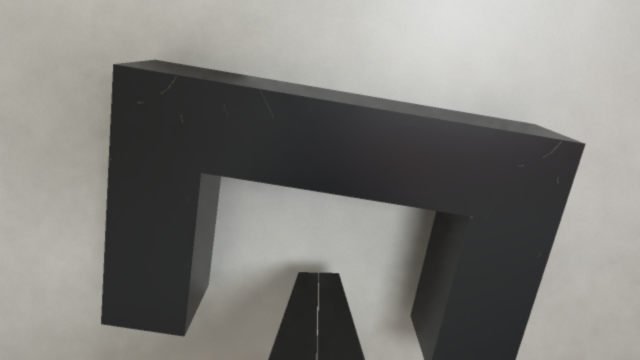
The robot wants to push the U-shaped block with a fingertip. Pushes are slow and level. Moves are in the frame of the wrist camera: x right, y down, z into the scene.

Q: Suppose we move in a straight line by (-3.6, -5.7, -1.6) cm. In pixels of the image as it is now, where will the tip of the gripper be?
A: (205, 115)

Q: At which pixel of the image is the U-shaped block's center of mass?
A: (333, 193)

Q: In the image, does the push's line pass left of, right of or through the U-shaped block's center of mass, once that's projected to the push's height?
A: Left of it

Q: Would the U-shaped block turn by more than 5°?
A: Yes.
